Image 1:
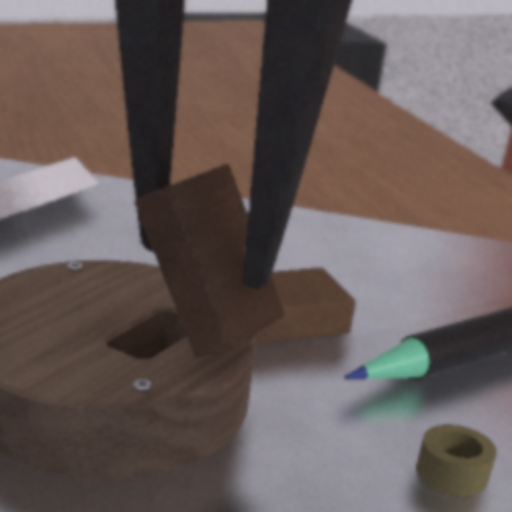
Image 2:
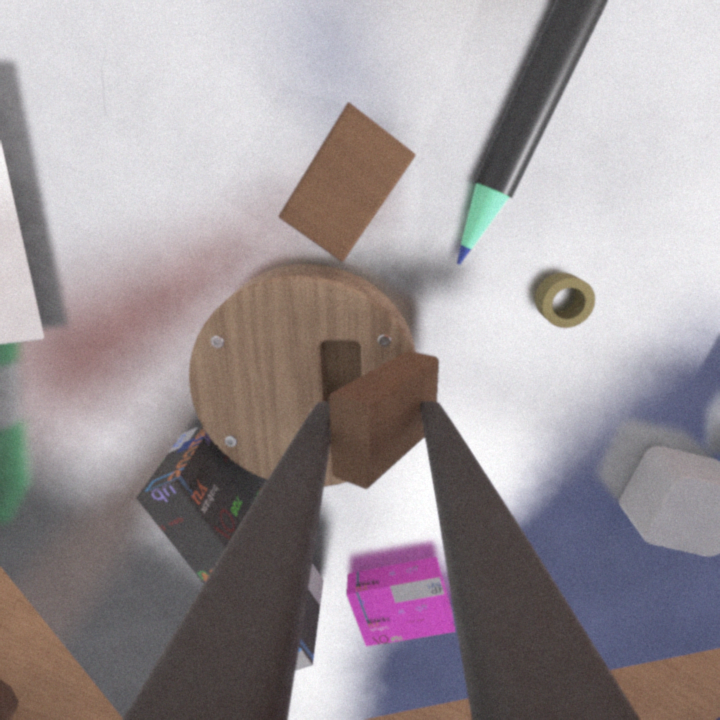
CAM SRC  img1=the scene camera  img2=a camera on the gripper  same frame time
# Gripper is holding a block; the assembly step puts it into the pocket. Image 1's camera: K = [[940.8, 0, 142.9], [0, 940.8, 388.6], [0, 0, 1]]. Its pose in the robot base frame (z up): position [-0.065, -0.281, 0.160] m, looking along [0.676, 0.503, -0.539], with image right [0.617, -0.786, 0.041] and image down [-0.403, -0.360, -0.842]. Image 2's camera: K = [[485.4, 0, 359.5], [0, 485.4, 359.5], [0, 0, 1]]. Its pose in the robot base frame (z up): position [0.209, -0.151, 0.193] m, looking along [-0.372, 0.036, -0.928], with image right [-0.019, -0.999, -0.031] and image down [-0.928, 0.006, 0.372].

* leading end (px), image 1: (241, 336)
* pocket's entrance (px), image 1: (155, 331)
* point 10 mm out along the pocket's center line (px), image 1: (156, 301)
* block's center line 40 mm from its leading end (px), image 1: (188, 198)
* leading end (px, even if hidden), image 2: (420, 390)
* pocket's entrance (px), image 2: (341, 379)
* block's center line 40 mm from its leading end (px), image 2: (358, 435)
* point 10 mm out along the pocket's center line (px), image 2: (339, 390)
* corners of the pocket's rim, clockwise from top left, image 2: (319, 342), (360, 341), (362, 413), (322, 414)
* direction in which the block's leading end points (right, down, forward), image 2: [0.56, -0.29, 0.77]
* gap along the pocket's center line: 9.7 mm
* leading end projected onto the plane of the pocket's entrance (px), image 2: (418, 379)
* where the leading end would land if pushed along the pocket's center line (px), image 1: (238, 366)

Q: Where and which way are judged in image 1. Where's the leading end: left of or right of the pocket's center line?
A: right

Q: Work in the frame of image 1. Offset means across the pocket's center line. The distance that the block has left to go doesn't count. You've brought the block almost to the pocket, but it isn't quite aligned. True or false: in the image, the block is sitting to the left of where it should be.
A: False

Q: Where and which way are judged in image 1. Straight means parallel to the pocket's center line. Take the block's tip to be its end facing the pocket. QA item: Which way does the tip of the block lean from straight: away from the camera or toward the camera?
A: The tip leans 21° toward the camera.

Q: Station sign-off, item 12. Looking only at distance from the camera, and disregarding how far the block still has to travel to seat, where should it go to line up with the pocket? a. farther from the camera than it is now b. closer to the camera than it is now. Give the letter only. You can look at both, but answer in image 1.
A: a

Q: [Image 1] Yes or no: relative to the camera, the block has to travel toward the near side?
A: No

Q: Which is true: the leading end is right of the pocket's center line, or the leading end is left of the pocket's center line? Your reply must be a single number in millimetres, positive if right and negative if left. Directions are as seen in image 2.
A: 29.5

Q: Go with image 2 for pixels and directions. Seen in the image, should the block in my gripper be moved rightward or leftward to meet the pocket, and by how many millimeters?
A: Leftward, 29.5 mm
